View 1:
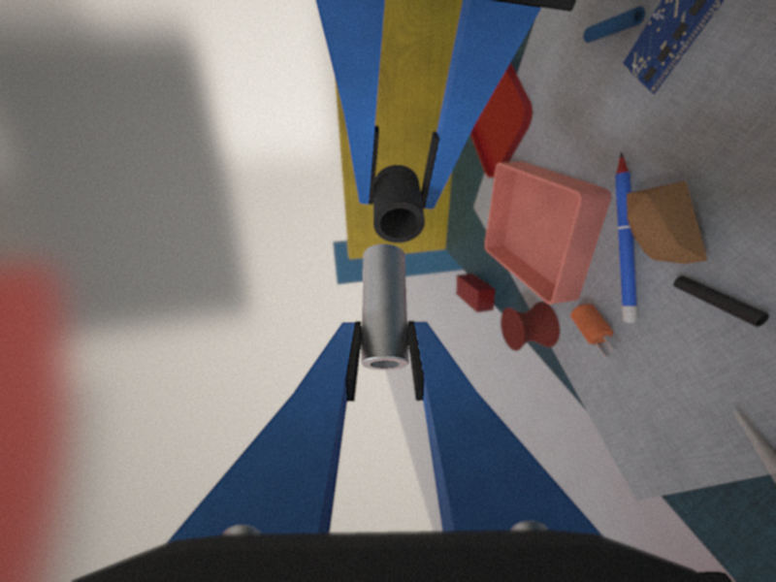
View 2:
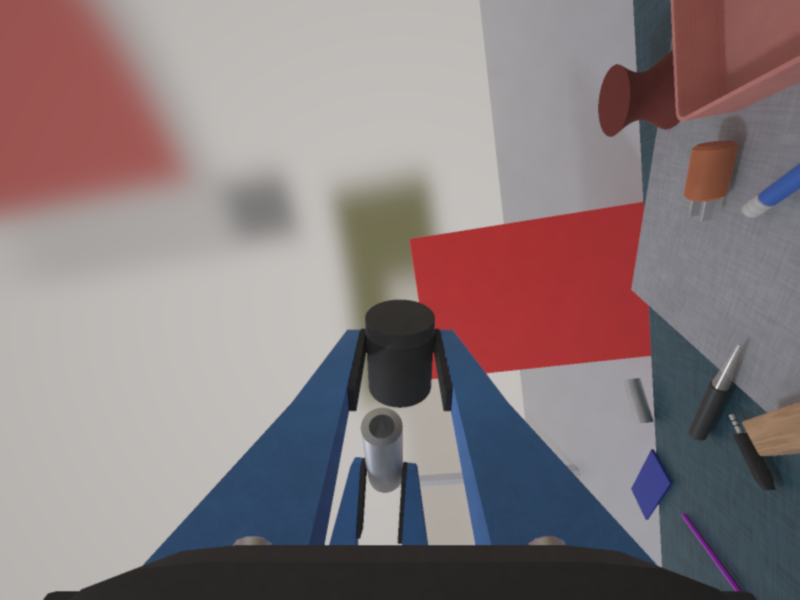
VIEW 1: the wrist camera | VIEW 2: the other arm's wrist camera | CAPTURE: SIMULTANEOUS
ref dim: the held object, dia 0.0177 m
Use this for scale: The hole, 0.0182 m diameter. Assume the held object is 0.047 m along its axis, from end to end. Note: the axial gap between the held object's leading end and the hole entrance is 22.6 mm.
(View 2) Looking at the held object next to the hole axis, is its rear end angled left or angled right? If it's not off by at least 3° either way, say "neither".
neither
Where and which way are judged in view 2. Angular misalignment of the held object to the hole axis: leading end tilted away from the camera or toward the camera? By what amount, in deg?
toward, 12°
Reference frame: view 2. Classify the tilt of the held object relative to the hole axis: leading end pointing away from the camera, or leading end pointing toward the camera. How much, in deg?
toward, 12°
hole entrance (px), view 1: [399, 223]
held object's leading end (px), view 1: [384, 256]
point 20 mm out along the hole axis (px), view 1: [401, 253]
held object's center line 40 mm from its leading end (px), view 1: [384, 346]
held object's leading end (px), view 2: [381, 426]
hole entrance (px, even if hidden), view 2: [400, 384]
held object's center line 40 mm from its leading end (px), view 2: [385, 468]
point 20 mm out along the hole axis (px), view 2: [400, 420]
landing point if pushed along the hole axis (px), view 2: [380, 385]
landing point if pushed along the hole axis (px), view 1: [383, 221]
